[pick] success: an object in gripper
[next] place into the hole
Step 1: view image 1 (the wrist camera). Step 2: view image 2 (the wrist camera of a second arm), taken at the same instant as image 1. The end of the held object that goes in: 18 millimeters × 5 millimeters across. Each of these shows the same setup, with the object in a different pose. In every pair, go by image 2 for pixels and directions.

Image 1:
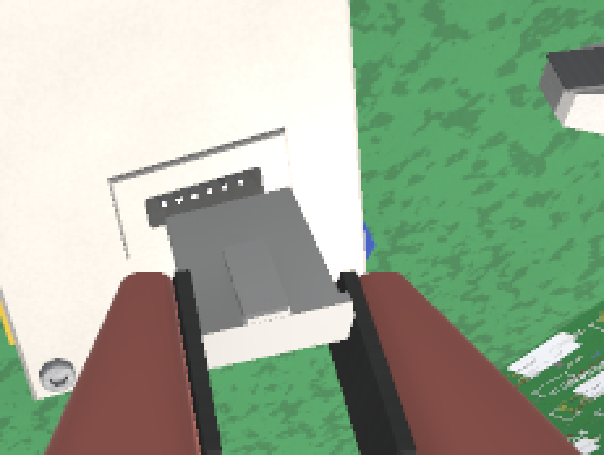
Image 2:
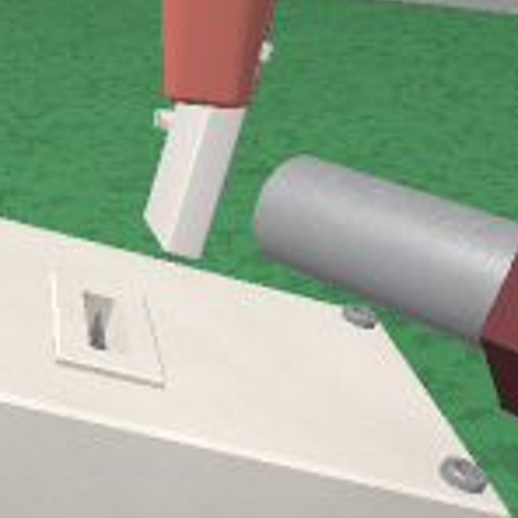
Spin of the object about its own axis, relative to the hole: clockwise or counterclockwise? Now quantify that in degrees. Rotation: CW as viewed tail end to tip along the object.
1.3° counterclockwise
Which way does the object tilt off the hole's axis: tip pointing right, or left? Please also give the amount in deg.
2.1° right
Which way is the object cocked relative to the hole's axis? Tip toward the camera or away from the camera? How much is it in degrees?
5.6° toward
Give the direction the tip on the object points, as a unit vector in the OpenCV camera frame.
[-0.27, 0.92, 0.29]
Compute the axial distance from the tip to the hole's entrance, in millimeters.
14

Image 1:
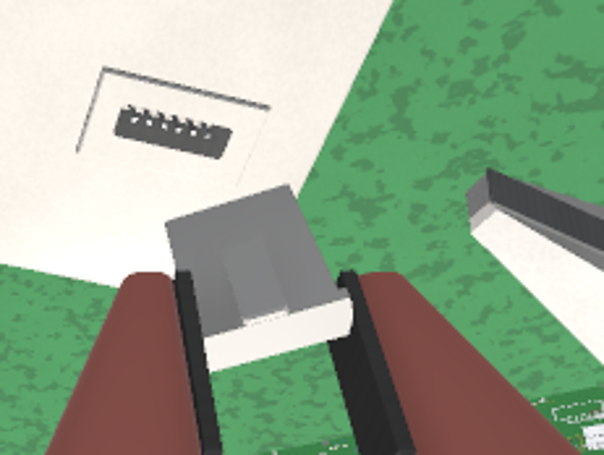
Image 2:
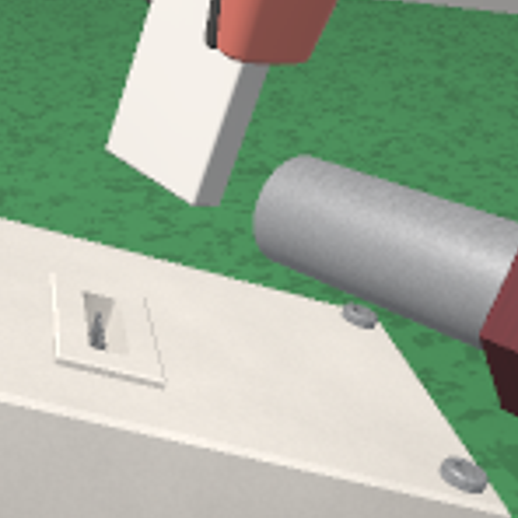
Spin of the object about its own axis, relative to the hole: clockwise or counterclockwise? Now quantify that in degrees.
34.2° counterclockwise
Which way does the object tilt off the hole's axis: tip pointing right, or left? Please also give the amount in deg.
0.0°
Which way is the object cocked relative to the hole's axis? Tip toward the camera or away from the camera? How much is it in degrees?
0.0°
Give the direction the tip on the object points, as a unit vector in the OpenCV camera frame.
[-0.30, 0.88, 0.38]
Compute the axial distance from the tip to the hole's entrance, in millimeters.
24

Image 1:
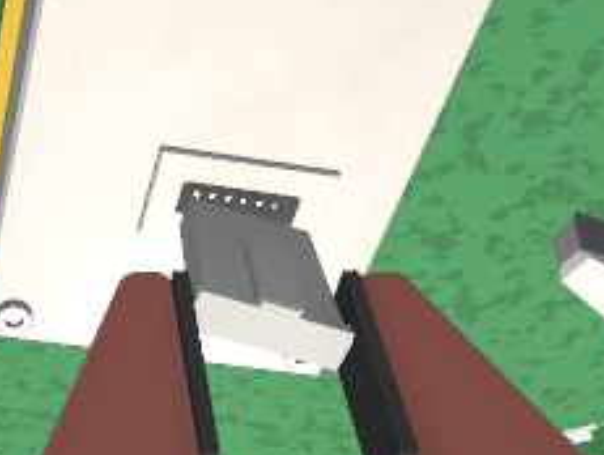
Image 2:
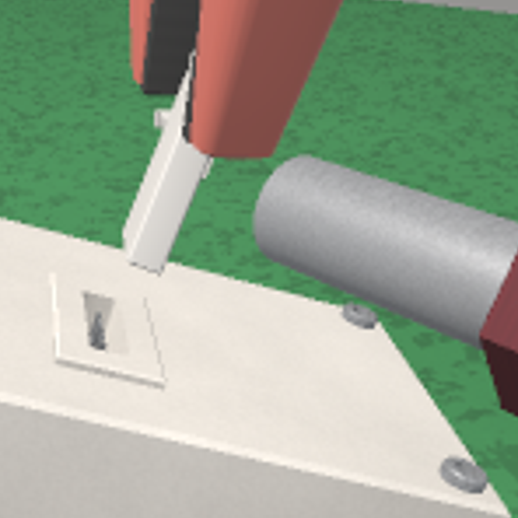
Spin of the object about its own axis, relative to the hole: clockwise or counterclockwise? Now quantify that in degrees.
5.6° clockwise
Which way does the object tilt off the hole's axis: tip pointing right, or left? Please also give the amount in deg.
3.7° left
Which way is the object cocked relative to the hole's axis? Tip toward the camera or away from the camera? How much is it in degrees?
7.3° toward
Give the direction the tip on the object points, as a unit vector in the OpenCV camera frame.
[-0.37, 0.89, 0.26]
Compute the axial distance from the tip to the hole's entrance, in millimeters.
11

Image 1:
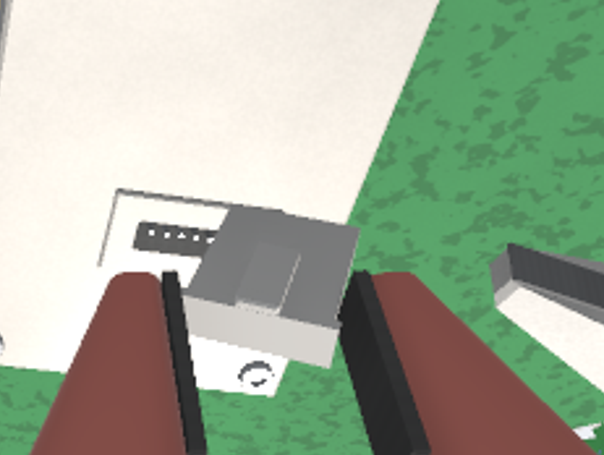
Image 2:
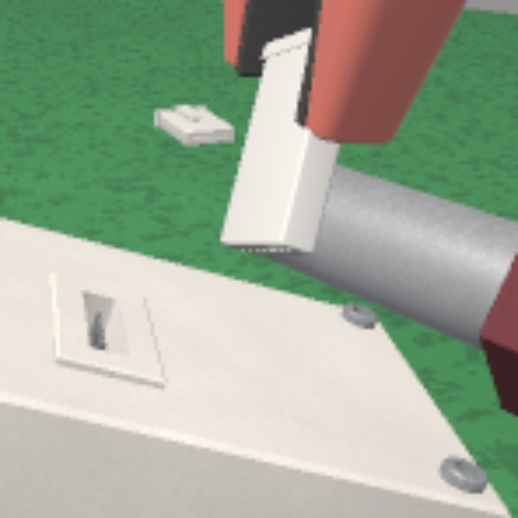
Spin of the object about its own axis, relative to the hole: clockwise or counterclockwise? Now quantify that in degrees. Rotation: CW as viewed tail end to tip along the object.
8.4° counterclockwise
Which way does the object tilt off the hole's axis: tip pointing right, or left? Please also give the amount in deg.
5.5° right
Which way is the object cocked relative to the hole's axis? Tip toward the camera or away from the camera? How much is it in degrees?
23.0° toward
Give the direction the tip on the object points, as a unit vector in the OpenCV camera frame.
[-0.24, 0.97, -0.02]
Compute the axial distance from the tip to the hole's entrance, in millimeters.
19

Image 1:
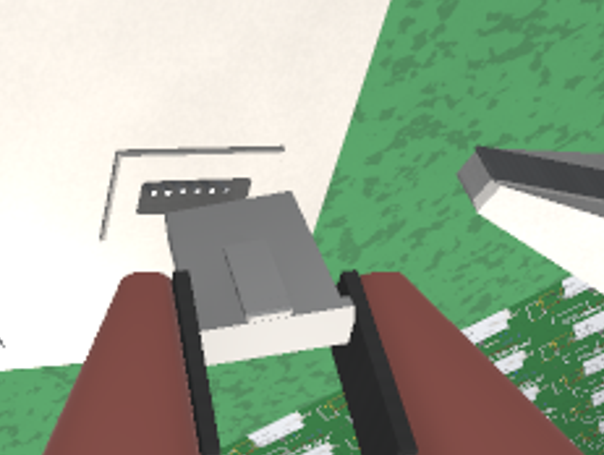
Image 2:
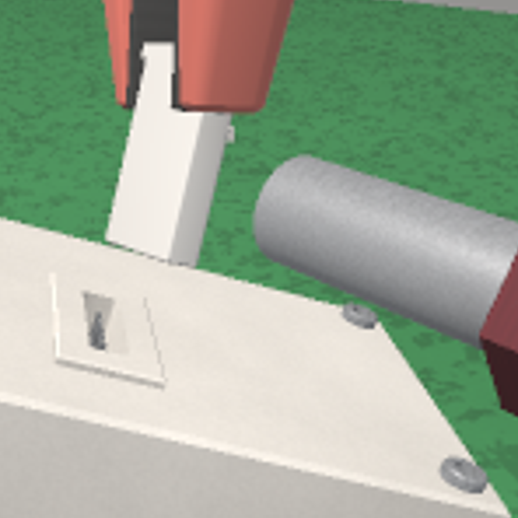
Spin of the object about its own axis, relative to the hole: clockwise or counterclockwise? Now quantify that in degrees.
18.8° counterclockwise
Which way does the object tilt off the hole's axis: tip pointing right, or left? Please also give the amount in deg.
5.5° right
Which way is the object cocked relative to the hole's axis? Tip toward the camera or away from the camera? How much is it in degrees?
15.4° toward
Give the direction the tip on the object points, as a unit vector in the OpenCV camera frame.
[-0.22, 0.97, 0.12]
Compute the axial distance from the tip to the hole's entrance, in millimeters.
11

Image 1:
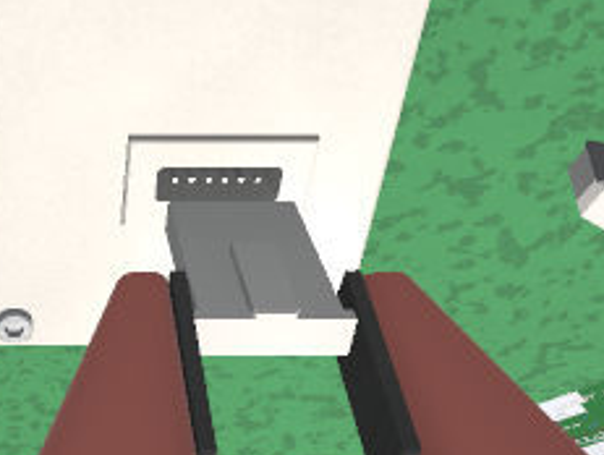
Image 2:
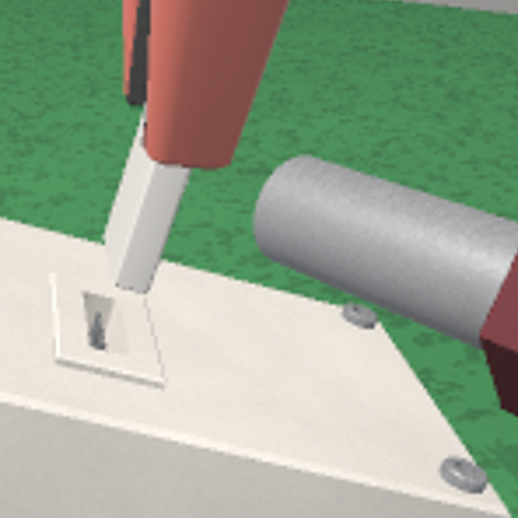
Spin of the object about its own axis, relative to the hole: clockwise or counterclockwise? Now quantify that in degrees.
0.0°
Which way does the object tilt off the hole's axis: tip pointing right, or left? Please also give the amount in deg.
0.0°
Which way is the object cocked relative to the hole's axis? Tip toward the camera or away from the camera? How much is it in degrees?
0.0°
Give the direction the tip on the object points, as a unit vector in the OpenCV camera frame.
[-0.30, 0.88, 0.38]
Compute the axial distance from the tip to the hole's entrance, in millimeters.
9
